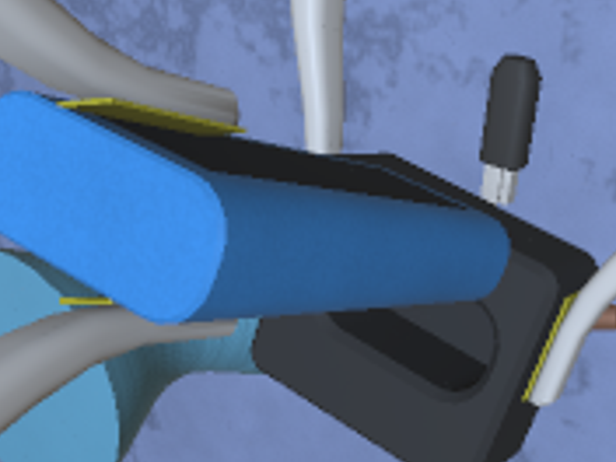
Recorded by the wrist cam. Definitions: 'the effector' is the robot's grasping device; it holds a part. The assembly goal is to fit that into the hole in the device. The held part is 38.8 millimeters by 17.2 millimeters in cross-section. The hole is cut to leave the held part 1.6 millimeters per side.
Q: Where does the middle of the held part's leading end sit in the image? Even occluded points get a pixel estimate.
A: (421, 231)
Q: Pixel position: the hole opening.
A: (399, 317)
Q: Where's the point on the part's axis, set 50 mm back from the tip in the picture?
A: (273, 219)
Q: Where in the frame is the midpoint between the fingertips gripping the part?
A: (222, 214)
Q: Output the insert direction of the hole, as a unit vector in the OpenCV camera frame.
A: [0.43, -0.14, 0.89]
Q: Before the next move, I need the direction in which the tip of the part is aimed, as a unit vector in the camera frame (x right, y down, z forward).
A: [0.38, -0.02, 0.92]
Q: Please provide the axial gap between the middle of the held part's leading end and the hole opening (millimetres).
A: 2 mm
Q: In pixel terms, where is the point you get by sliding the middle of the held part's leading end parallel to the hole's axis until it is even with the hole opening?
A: (426, 230)
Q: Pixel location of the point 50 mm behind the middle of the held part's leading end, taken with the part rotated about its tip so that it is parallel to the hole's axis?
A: (261, 259)
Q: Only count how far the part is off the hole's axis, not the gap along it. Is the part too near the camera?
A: Yes
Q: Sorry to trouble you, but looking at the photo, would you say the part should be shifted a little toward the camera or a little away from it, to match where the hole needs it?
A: away
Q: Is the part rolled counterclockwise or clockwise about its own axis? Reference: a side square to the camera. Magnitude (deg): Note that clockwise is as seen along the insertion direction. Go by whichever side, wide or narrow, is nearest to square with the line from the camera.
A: Clockwise, 18.6°
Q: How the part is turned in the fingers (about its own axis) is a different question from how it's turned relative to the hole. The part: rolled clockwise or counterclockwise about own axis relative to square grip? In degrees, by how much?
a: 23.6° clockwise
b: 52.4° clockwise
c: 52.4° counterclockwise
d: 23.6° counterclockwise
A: a
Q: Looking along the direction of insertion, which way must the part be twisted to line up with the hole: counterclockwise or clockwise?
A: clockwise
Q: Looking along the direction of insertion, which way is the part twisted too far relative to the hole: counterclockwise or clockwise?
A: counterclockwise
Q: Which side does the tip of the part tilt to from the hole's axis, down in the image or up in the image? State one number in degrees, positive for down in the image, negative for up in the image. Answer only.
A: 6.1
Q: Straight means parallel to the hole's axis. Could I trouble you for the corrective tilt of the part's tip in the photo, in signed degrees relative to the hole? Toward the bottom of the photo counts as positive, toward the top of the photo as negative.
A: -6.1°
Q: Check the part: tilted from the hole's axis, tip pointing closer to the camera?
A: No
